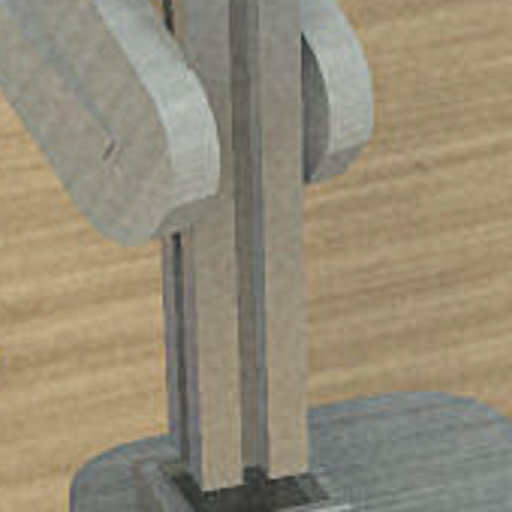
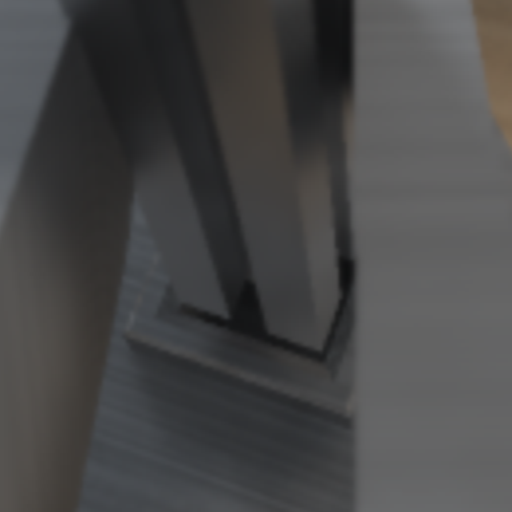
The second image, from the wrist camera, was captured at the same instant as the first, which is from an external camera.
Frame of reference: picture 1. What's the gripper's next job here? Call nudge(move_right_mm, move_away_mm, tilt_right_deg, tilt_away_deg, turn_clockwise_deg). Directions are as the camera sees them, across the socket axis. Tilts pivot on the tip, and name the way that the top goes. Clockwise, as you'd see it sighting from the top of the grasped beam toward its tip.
nudge(0.2, -0.2, 0, 0, 0)
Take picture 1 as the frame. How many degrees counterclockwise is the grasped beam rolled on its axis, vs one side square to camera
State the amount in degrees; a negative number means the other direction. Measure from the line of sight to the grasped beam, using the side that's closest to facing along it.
18
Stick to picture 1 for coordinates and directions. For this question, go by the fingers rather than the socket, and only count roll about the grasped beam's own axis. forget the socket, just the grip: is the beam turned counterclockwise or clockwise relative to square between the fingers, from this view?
clockwise
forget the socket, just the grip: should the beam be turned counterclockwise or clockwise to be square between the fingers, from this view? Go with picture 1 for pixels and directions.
counterclockwise
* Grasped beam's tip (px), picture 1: [237, 456]
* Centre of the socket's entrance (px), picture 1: [241, 480]
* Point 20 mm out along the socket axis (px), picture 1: [235, 281]
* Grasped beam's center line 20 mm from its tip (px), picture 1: [231, 256]
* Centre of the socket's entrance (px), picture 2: [277, 259]
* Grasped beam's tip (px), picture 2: [275, 254]
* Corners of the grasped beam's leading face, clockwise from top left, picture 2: [232, 162], [371, 209], [321, 352], [177, 301]
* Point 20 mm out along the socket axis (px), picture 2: [257, 158]
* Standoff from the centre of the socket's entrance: 2.3 mm
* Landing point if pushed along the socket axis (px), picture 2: [277, 264]
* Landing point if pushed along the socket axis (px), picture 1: [238, 479]
